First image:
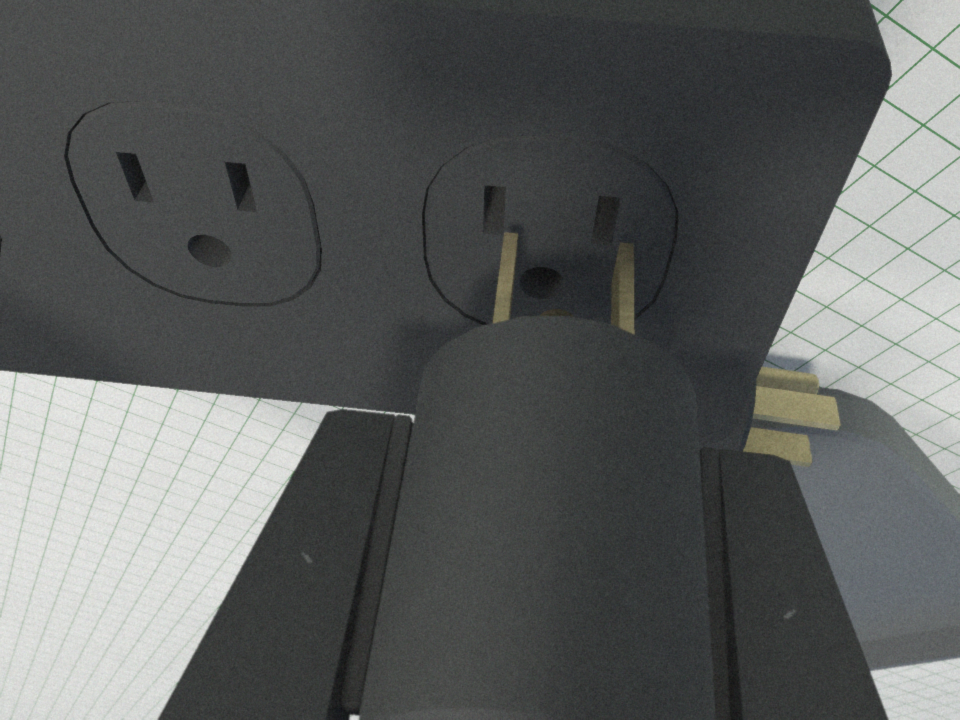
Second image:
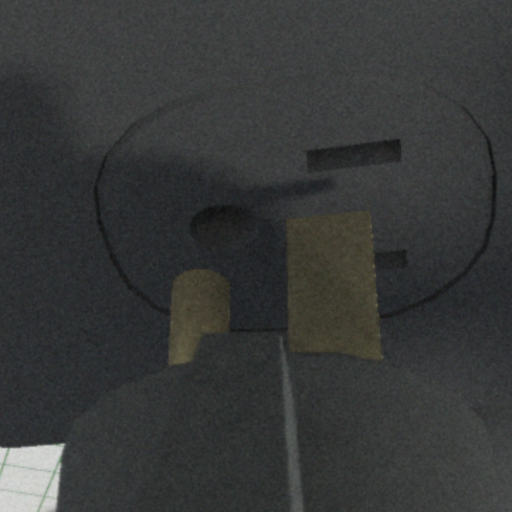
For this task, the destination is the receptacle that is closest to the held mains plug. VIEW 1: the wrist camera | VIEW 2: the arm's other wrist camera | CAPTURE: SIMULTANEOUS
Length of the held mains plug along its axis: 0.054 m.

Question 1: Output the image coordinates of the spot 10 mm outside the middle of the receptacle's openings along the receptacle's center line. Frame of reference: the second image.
(300, 317)
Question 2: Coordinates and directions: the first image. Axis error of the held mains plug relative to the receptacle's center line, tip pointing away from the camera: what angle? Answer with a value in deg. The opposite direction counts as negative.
-1
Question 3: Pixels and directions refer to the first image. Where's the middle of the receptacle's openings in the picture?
(545, 248)
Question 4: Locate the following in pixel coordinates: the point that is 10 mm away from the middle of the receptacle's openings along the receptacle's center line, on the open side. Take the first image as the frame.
(540, 311)
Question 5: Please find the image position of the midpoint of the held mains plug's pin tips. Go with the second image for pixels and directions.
(272, 276)
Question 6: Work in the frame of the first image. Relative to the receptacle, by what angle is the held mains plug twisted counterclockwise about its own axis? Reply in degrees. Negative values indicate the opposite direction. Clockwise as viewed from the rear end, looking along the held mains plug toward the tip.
0
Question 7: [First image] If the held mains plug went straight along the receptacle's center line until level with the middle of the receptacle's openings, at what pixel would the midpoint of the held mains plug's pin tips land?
(563, 264)
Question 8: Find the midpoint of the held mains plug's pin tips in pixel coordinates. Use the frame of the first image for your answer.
(561, 286)
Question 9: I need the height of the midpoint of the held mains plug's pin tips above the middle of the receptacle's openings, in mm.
4
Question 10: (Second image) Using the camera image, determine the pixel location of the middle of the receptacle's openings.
(295, 220)
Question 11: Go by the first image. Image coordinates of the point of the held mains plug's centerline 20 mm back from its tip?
(552, 428)
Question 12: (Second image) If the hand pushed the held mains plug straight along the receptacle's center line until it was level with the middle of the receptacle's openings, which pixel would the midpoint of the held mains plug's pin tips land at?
(270, 242)
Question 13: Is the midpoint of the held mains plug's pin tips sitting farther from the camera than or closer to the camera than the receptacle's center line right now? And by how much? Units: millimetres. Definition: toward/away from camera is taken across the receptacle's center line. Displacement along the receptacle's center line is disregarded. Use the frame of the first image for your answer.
2 mm farther
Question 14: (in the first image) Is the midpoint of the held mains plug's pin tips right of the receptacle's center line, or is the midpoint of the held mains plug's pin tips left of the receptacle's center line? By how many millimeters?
2 mm right
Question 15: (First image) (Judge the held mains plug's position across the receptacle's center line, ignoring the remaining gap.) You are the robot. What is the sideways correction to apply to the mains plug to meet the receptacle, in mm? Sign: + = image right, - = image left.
-2 mm
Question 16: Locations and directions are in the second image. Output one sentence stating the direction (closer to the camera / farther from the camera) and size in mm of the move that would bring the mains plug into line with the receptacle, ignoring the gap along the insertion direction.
Move it 2 mm closer to the camera.
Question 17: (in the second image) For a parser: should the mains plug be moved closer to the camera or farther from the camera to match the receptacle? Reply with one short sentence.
It should be moved closer to the camera.
